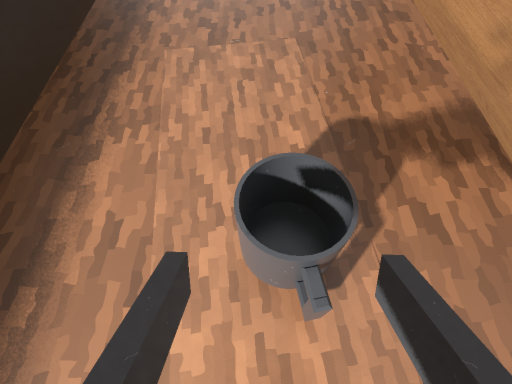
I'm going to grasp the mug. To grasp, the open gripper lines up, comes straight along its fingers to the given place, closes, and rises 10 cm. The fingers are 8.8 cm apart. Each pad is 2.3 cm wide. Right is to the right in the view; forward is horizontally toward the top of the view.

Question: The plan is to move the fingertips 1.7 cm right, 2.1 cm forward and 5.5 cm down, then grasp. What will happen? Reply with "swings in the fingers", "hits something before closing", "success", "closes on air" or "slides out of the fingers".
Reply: success
